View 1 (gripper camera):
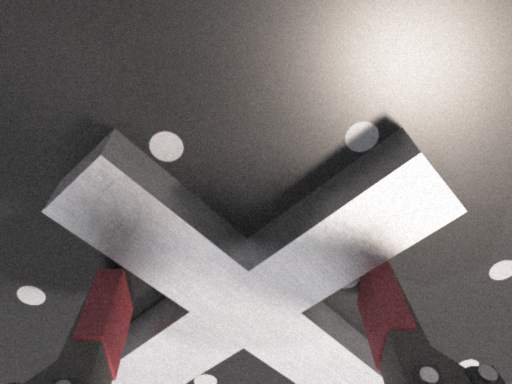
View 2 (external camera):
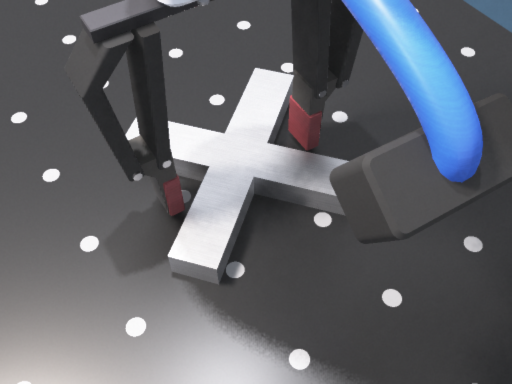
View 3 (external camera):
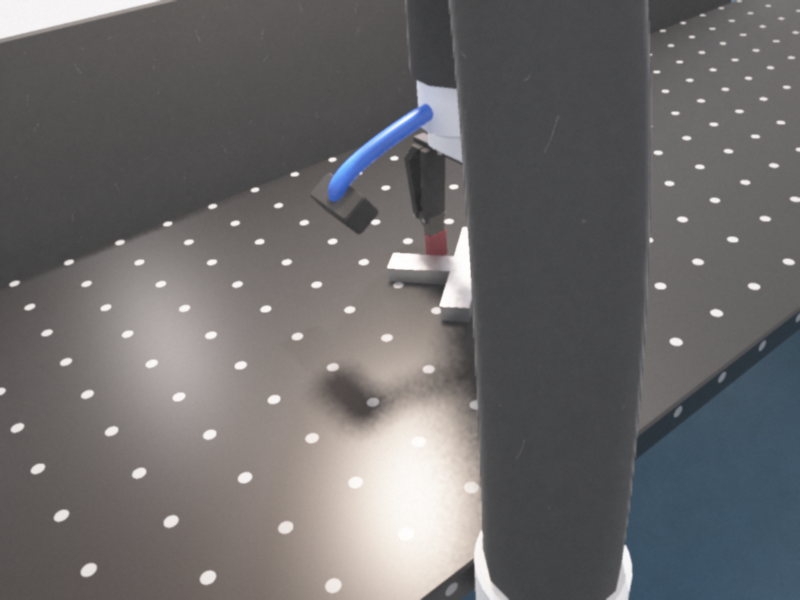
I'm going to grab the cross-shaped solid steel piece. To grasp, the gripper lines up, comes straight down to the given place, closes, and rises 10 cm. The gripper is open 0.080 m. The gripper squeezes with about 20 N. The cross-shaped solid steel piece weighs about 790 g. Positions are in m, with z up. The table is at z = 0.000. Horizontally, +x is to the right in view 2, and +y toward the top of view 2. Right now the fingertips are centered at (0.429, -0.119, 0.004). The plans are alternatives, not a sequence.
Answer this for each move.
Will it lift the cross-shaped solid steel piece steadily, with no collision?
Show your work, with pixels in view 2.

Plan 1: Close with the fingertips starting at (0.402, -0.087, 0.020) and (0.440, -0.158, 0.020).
Open fingertips: (193, 108) and (257, 204)
Their height above the table: 0.020 m
Way in: clear.
Between the pads: nothing. They close 0.005 m short of it.
Answer: No

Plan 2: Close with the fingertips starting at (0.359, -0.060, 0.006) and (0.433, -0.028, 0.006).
Open fingertips: (132, 95) and (247, 61)
Their height above the table: 0.006 m
Way in: clear.
Between the pads: nothing. They close 0.010 m to the side of it.
Answer: No
